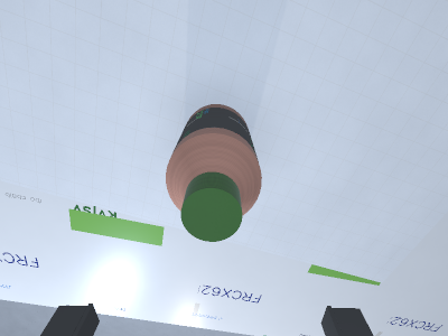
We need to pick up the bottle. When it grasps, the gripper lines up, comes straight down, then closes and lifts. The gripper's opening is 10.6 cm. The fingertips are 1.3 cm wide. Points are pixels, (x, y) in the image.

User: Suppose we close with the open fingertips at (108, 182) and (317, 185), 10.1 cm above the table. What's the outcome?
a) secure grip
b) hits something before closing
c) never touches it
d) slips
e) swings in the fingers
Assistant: a
